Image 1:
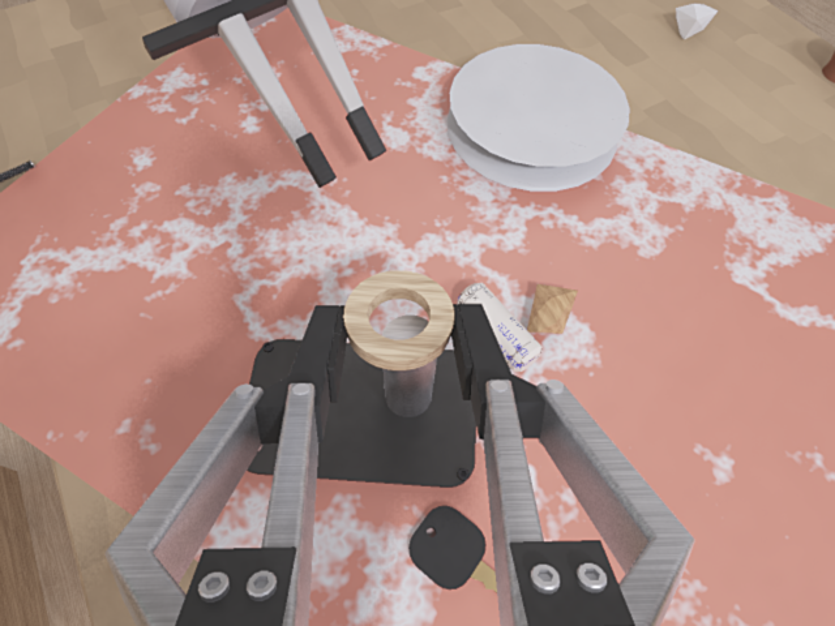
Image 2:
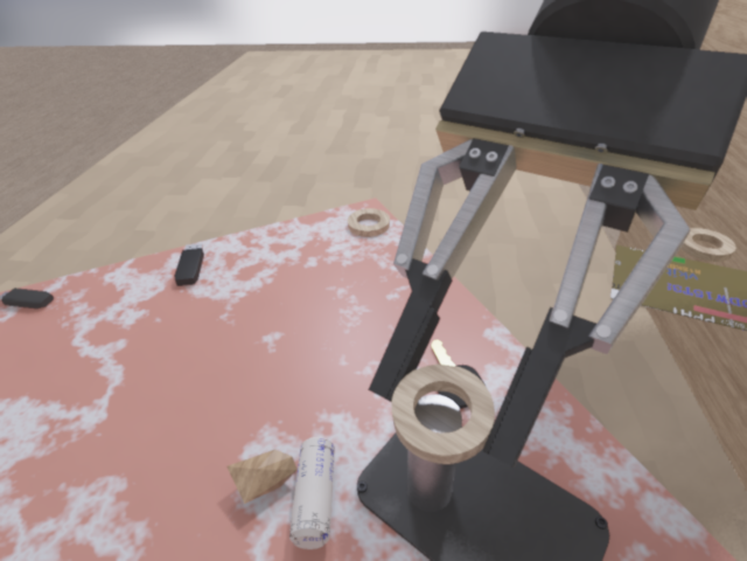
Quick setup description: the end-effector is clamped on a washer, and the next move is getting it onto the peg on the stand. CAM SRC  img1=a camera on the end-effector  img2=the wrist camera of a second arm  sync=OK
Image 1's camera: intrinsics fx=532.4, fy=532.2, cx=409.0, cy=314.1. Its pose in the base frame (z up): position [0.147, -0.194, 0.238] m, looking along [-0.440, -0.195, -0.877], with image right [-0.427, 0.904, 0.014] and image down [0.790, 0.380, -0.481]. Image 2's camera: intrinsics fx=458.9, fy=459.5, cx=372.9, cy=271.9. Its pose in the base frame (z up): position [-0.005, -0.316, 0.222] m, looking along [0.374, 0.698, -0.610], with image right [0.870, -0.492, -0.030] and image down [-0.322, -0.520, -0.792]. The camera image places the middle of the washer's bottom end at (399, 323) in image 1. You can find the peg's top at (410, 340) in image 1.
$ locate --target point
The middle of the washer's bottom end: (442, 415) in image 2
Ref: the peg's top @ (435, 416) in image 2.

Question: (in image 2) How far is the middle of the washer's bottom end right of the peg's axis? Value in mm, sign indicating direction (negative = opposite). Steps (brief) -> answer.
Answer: Lower end at (442, 415), peg at (435, 416)
Gap along the axis ≈ 7.7 mm
Pushed straight on, it lands at (441, 427)
Its miss has a component of 6.4 px right
Scale that way ≈ 2.53 px/mm
Offset = 6.4 / 2.53 = 2.5 mm
So: 2.5
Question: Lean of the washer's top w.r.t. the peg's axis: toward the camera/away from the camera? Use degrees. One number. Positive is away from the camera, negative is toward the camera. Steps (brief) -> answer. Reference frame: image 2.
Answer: If it were straight, the washer would be seen about 35° from end-on
It's seen about 31° from end-on
Its top leans 35 - 31 = 4° toward the camera, so its lower end points away from the camera
So: -4
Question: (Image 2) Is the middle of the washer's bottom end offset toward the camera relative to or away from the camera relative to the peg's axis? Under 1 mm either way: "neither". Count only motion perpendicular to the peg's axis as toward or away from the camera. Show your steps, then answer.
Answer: Image 2: lower end at (442, 415), peg at (435, 416)
Image 1: lower end at (399, 323), peg at (410, 340)
Let g be the gap along the axis, d the offset away from image 2's camera, and s the offset to the right in image 2
s ≈ 2.5 mm
In image 2 it looks 0.9 mm out along the axis: 0.58 g + 0.82 d - 0.01 s = 0.9
In image 1 it looks 5.9 mm out along the axis: 0.44 g - 0.81 d - 0.39 s = 5.9
Solving: g = 7.7 mm, d = -4.3 mm
So: Toward
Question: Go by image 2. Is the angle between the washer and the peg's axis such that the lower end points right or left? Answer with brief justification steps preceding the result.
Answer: Lower end at (442, 415)
10 mm back along its center line: (442, 401)
If it were straight, that would be at (443, 399)
The difference has a component of 1.3 px left
At about 2.72 px/mm, that's 1.3 / 2.72 = 0.5 mm
Its top leans asin(0.5 / 10) = 3° that way, so its lower end points right
So: Right
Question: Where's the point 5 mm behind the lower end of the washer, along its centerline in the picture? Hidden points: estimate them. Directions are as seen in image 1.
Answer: (399, 315)
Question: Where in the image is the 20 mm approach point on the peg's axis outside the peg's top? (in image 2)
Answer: (438, 385)
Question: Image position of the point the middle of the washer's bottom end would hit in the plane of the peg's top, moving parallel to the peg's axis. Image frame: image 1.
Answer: (399, 333)
